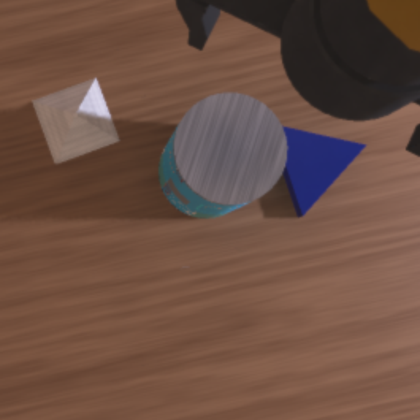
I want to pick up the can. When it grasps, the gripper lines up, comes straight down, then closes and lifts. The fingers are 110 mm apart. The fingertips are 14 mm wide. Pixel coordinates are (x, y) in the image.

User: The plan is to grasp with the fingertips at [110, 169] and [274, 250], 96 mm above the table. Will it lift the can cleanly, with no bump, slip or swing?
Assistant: No.
